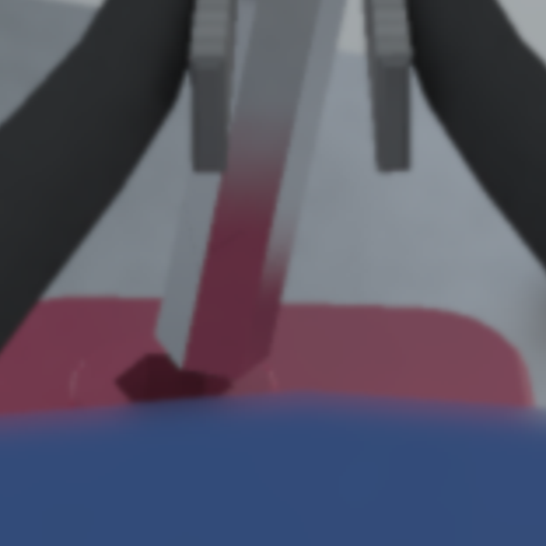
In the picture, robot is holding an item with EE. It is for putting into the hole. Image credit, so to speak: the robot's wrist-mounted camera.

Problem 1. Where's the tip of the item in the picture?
[210, 352]

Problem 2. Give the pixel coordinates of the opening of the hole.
[173, 383]

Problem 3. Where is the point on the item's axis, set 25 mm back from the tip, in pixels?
[273, 55]

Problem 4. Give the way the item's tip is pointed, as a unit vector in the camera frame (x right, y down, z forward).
[-0.19, 0.95, 0.25]

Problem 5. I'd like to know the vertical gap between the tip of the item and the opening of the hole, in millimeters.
4 mm

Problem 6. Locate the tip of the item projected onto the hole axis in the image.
[174, 333]

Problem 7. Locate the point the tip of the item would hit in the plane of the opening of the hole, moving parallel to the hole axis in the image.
[209, 402]

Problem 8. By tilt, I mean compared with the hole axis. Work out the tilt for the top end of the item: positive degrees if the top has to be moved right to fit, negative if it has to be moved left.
-9°

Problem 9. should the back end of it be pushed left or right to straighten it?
left

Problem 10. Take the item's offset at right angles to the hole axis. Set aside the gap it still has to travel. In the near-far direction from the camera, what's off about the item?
It's too near the camera.

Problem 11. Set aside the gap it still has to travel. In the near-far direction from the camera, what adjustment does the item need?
Move it farther from the camera.

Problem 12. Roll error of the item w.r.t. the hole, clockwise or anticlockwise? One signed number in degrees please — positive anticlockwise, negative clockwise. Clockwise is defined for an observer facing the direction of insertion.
0
